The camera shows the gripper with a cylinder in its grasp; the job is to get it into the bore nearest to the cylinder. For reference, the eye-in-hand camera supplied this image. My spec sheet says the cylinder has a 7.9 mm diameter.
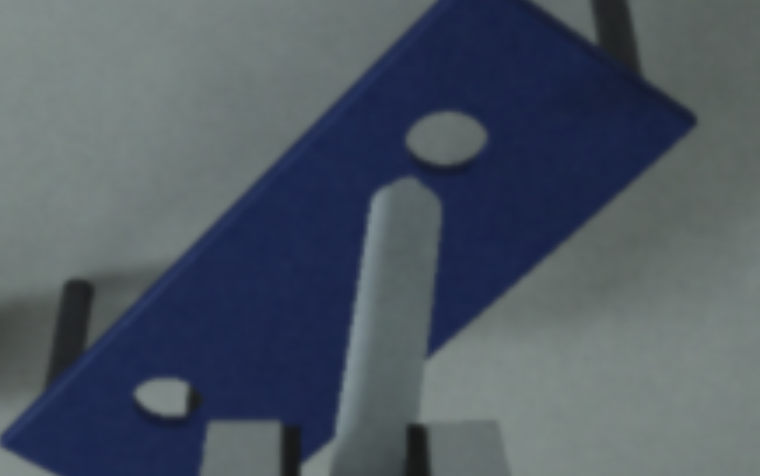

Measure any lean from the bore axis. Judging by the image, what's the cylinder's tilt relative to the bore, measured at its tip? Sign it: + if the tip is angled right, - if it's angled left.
6°

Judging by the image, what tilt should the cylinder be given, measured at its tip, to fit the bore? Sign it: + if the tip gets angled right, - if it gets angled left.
-6°

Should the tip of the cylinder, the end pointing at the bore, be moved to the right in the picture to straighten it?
No

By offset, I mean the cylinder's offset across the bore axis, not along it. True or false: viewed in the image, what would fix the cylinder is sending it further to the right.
True

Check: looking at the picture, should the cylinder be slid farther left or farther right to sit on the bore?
Farther right

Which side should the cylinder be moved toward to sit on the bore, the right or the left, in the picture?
right

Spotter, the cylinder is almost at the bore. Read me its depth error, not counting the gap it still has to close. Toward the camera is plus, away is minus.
+1.1 mm

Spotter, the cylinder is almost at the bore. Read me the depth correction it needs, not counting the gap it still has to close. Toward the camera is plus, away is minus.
-1.1 mm

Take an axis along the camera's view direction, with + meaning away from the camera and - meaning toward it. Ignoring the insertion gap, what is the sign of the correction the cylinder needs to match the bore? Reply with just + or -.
+
